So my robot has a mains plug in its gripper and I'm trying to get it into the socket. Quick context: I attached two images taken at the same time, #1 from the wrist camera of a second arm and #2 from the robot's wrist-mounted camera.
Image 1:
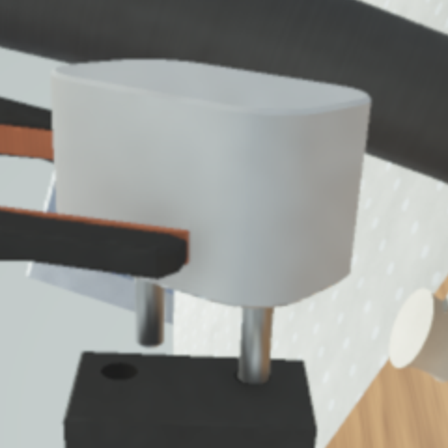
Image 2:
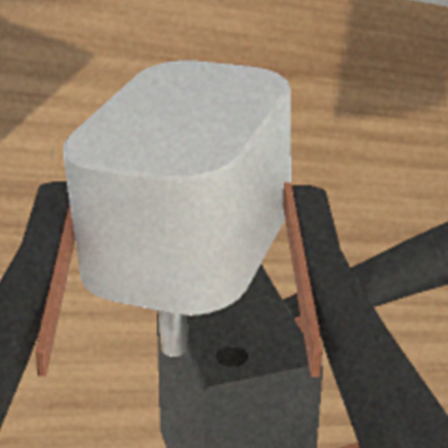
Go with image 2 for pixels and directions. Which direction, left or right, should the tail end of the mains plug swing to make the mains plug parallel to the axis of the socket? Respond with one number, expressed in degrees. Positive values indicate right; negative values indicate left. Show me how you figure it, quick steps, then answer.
Tip at (197, 313)
30 mm back along its center line: (186, 159)
If it were straight, that would be at (196, 157)
The difference has a component of 10.5 px left
At about 6.45 px/mm, that's 10.5 / 6.45 = 1.6 mm
Its tail end leans asin(1.6 / 30) = 3° that way, so its tip points right
=> 3
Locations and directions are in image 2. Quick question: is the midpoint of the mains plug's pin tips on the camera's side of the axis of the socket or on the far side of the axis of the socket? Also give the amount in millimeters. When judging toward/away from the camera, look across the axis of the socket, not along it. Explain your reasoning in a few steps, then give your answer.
Image 2: tip at (197, 313), socket at (215, 320)
Image 1: tip at (199, 361), socket at (186, 373)
Let g be the gap along the axis, d the offset away from image 2's camera, and s the offset to the right in image 2
s ≈ -3.1 mm
In image 2 it looks 1.1 mm out along the axis: 0.79 g + 0.62 d + 0.01 s = 1.1
In image 1 it looks 1.9 mm across the axis (right is positive): 0.96 d - 0.29 s = 1.9
Solving: g = 0.6 mm, d = 1.0 mm
=> Far side, 1.0 mm
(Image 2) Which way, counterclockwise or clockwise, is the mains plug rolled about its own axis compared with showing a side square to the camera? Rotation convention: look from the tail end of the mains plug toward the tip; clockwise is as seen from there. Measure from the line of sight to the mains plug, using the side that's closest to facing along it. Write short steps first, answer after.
Across its tip, its midline runs from (185, 311) to (208, 316)
Square to the camera, that would run from (184, 314) to (209, 312)
So it's rolled about 24° clockwise
=> Clockwise
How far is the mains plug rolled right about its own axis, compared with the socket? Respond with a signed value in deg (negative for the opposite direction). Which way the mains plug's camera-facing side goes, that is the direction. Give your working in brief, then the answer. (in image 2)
Across its tip, its midline runs from (185, 311) to (208, 316)
Matched to the socket, that would run from (185, 316) to (208, 311)
So it's rolled about 37° left
=> -37
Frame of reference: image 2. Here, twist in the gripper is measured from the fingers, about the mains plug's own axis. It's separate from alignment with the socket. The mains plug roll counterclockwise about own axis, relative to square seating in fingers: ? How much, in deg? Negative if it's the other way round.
-22
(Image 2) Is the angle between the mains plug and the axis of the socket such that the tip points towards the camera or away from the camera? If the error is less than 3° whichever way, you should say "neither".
neither
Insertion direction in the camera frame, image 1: [-0.07, 0.84, 0.53]
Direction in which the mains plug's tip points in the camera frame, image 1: [-0.07, 0.87, 0.48]
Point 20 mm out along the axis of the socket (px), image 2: (216, 220)
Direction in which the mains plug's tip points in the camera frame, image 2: [0.03, 0.89, 0.46]
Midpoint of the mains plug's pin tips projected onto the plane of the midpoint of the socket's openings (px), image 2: (197, 316)
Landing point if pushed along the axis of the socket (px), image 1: (199, 365)
